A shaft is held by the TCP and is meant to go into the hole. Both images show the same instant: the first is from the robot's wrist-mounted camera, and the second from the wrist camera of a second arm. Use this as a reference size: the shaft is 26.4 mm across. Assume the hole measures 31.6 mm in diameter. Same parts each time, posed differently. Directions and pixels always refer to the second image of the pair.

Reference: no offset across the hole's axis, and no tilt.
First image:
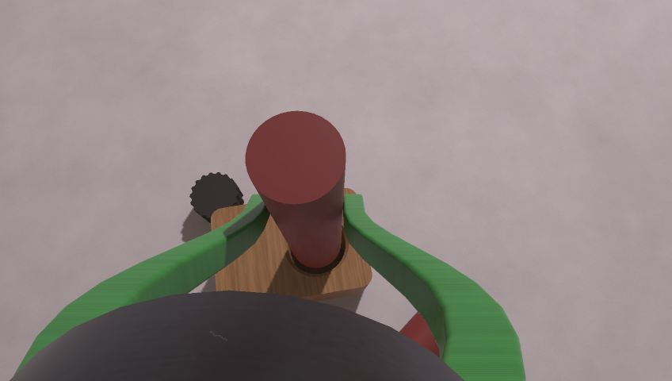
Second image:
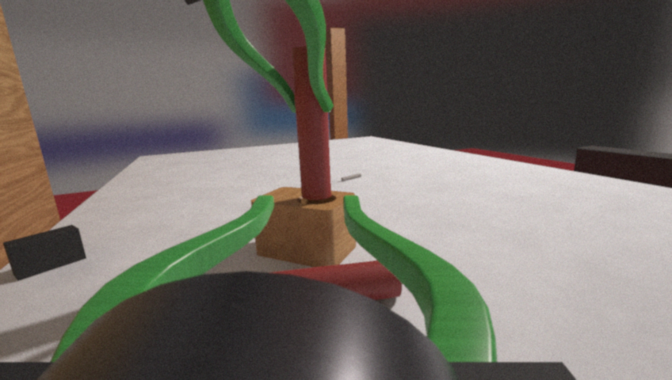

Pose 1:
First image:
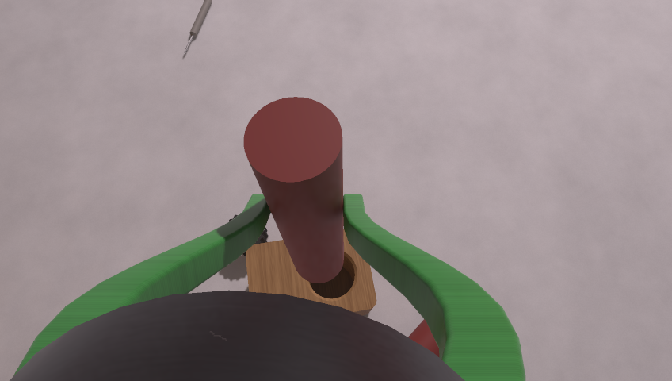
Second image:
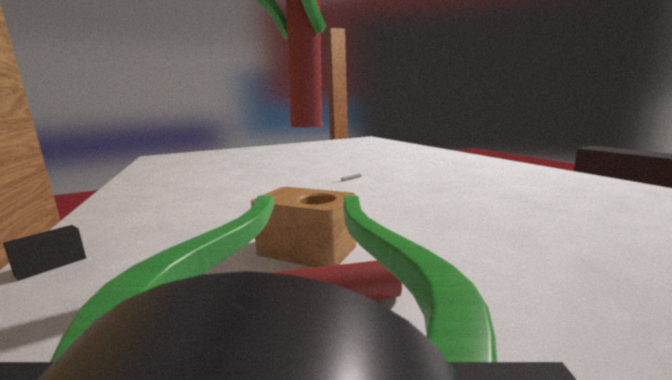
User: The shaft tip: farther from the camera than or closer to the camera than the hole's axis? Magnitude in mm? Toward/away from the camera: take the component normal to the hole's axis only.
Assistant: 2.0 mm farther
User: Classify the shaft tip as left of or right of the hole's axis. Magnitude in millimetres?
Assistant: 5.4 mm left
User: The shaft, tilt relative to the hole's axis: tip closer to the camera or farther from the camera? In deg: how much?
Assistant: 3.5° closer
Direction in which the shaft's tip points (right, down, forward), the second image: [0.01, 0.98, 0.20]
